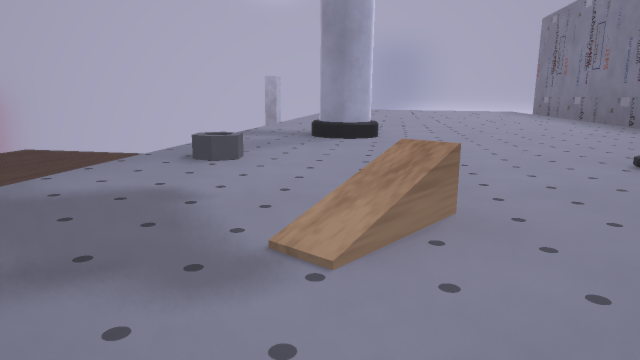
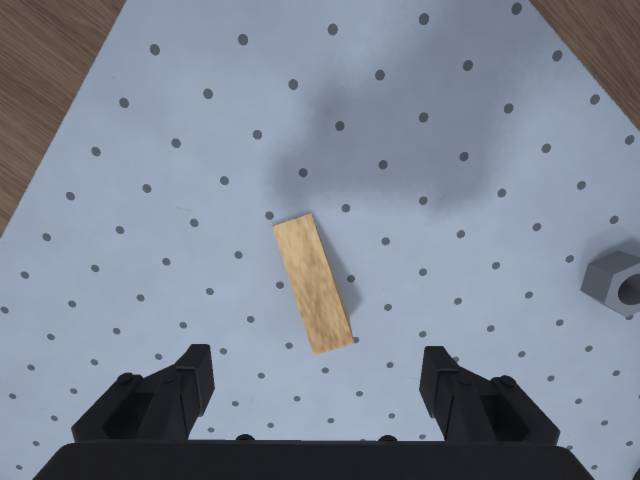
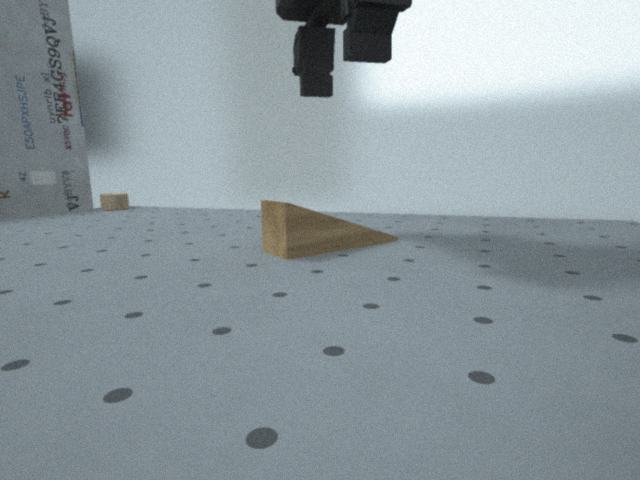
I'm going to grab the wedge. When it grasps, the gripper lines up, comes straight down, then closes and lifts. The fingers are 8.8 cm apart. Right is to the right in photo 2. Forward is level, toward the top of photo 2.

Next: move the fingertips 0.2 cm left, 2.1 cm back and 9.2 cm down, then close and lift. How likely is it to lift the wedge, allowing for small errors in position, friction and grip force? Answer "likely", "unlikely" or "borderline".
likely
